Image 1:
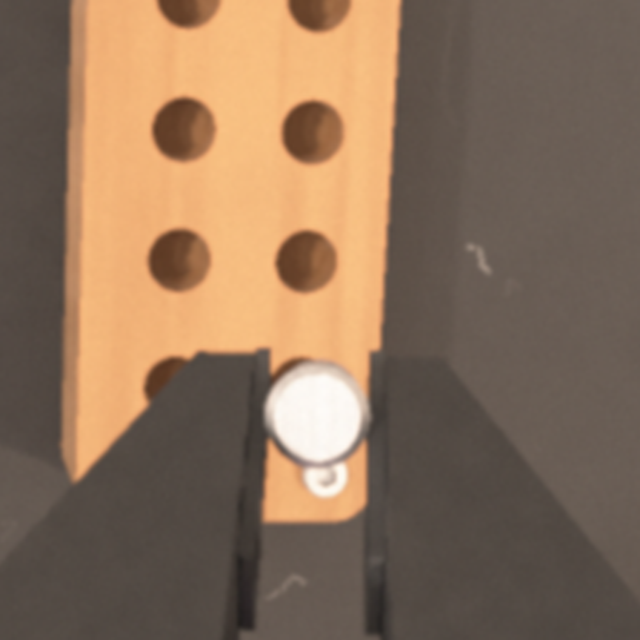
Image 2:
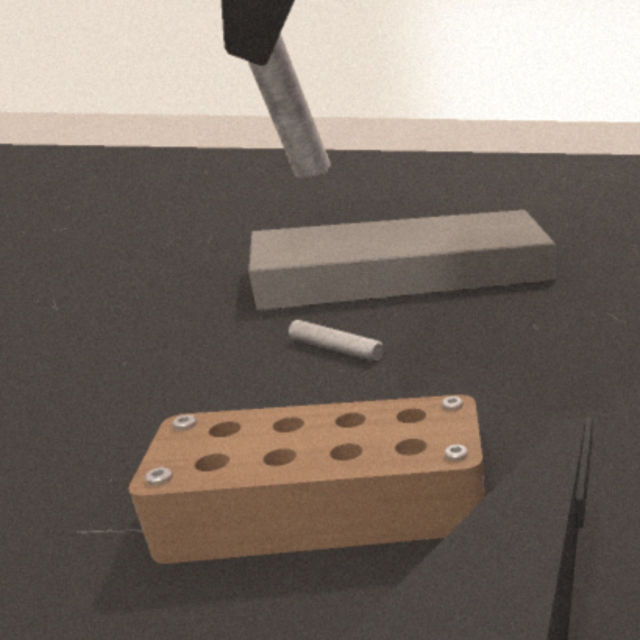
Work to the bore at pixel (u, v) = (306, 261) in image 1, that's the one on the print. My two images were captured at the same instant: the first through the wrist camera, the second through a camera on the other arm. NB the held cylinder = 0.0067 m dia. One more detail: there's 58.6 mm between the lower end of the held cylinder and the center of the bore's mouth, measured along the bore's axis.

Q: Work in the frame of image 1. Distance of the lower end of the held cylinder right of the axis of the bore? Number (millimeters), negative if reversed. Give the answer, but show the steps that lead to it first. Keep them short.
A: Tip at [320, 400], bore at [306, 261]
Gap along the axis ≈ 58.6 mm
Pushed straight in, it lands at [207, 279]
Its miss has a component of 98.5 px left
Scale that way ≈ 9.09 px/mm
Offset = 98.5 / 9.09 = 10.8 mm
Final answer: -10.8

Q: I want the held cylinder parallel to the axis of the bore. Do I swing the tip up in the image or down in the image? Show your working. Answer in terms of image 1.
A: Tip at [320, 400]
30 mm back along its center line: [317, 415]
If it were straight, that would be at [412, 501]
The difference has a component of 84.9 px up in the image
At about 14.58 px/mm, that's 84.9 / 14.58 = 5.8 mm
Its tail end leans asin(5.8 / 30) = 11° that way, so its tip points down in the image
Final answer: up

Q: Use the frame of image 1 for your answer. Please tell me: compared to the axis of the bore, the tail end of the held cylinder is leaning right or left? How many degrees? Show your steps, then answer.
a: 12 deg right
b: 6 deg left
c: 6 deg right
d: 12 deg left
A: Tip at [320, 400]
30 mm back along its center line: [317, 415]
If it were straight, that would be at [412, 501]
The difference has a component of 92.9 px left
At about 14.67 px/mm, that's 92.9 / 14.67 = 6.3 mm
Its tail end leans asin(6.3 / 30) = 12° that way, so its tip points right
Final answer: d

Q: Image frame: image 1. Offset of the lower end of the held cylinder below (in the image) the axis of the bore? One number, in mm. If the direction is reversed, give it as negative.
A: 1.6
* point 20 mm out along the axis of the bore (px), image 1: [346, 294]
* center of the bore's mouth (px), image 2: [350, 420]
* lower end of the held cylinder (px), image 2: [313, 171]
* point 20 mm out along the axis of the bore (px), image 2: [337, 341]
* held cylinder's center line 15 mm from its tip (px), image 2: [281, 90]
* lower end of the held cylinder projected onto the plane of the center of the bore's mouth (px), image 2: [356, 443]
